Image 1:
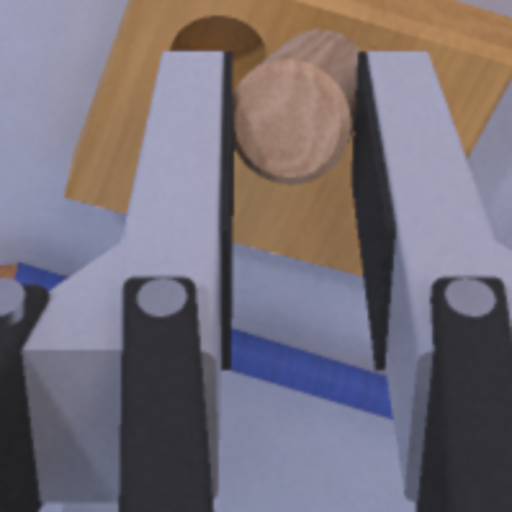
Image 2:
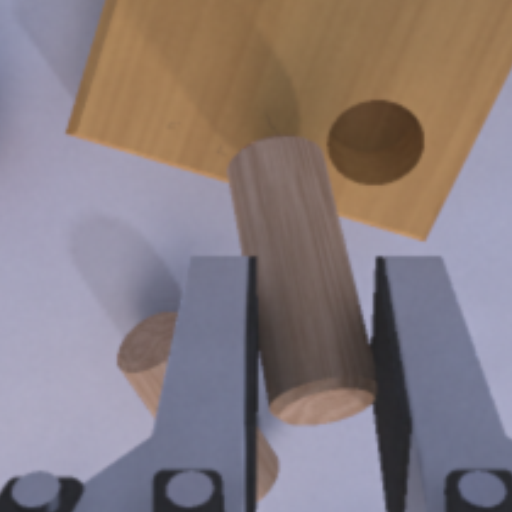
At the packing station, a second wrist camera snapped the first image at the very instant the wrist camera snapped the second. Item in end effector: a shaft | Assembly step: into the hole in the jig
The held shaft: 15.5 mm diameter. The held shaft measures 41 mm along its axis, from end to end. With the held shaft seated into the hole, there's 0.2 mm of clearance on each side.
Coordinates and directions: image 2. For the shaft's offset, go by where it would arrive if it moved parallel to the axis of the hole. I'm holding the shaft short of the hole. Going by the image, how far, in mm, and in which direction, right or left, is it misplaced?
16 mm, left

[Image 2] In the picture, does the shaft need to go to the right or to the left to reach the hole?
It needs to go to the right.

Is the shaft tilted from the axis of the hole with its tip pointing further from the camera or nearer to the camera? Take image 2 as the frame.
nearer

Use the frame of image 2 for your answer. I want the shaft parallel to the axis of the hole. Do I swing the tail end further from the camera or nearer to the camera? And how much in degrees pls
nearer, 29 degrees

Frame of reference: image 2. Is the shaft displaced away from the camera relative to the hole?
No

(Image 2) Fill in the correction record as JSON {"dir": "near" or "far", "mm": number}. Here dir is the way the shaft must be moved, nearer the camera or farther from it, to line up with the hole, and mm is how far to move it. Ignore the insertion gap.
{"dir": "far", "mm": 2}
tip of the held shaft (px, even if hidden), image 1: [321, 77]
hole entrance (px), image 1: [218, 56]
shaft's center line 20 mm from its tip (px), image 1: [306, 97]
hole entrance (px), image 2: [375, 143]
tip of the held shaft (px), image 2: [274, 158]
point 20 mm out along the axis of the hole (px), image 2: [388, 209]
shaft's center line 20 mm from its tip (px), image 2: [298, 271]
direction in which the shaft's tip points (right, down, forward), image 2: [-0.17, -0.80, 0.58]
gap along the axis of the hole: 5 mm
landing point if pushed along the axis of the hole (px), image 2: [274, 142]
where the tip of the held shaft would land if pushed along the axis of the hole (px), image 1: [319, 57]
